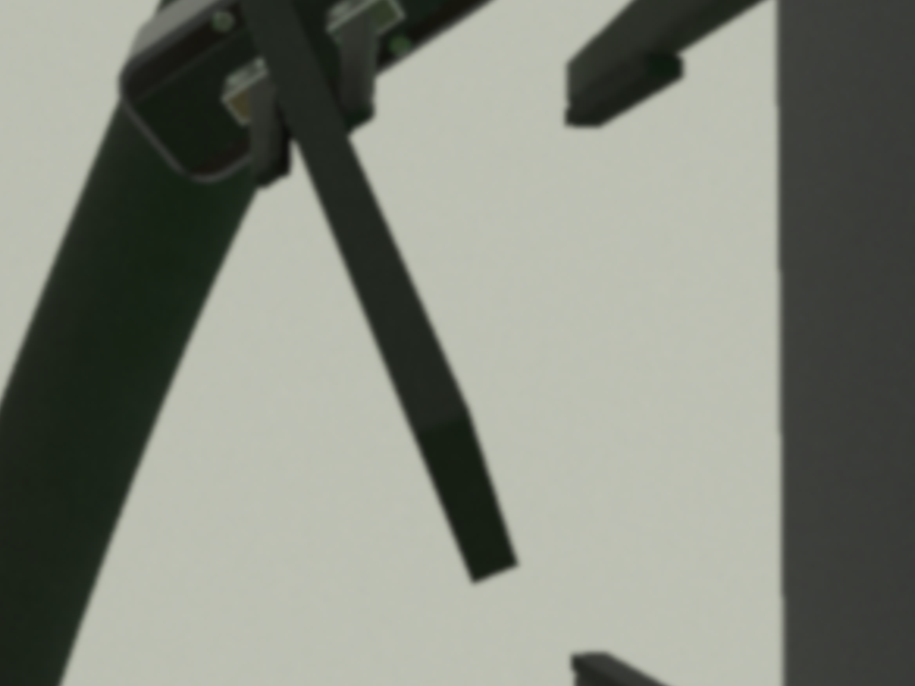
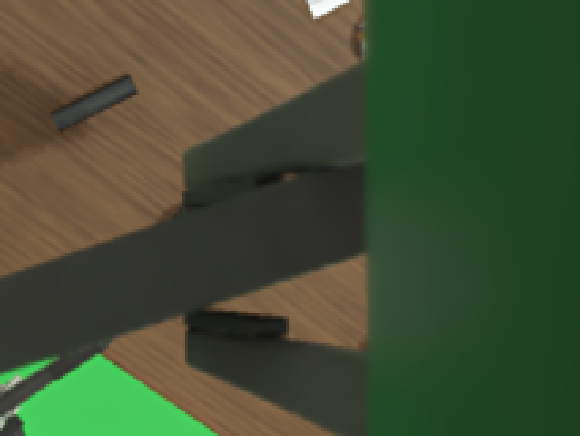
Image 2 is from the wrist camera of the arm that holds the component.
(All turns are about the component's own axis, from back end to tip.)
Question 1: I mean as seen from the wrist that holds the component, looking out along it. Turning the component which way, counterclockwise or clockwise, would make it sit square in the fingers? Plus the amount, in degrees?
Clockwise, 18°
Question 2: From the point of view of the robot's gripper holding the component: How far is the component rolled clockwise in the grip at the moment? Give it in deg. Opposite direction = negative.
-18
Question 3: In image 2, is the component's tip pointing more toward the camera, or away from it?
Away
